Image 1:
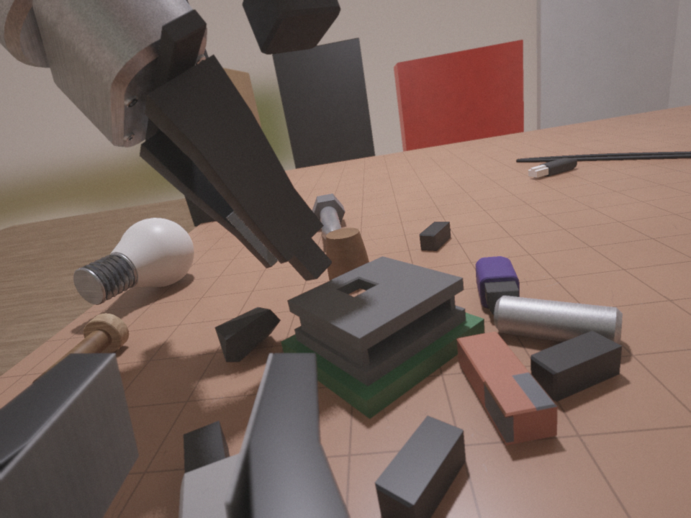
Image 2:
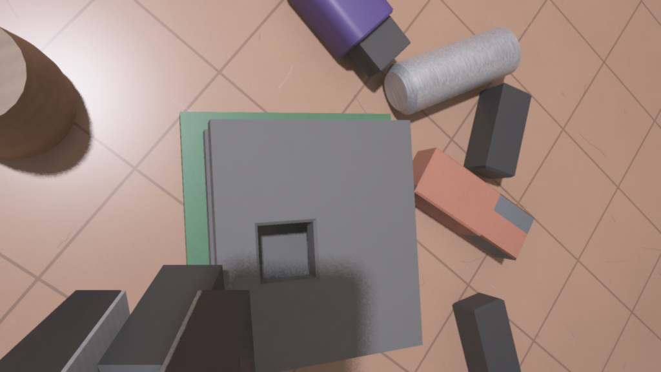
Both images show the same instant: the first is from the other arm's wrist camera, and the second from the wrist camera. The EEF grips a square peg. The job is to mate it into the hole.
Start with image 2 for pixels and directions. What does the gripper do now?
Swing the square peg's rear end 18° right and 23° toward the top of the picture, pivoting on its leading end. Move the square peg 20.2 mm right and 6.0 mm toward the top of the picture. Then slide it straight in.

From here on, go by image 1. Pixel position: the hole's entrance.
[356, 286]

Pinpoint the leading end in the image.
[319, 272]

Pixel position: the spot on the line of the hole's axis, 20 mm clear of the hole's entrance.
[349, 243]

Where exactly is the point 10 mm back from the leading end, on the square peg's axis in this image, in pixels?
[305, 256]

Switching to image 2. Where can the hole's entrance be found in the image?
[288, 252]

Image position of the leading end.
[196, 287]

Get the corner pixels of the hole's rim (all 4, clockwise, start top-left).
[257, 225], [314, 221], [316, 278], [260, 284]

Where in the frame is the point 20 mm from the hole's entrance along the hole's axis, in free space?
[314, 263]

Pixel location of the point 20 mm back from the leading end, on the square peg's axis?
[163, 356]

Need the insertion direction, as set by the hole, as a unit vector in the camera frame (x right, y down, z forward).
[-0.34, 0.03, 0.94]

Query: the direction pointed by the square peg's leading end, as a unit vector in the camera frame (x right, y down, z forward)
[0.00, -0.35, 0.94]

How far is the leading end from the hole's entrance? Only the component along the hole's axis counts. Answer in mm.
3.7 mm

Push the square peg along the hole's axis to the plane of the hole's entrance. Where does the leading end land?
[195, 284]

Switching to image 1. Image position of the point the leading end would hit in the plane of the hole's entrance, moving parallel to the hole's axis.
[321, 279]

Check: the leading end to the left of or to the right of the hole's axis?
Left

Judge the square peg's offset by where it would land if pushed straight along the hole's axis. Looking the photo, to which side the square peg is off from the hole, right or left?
Left
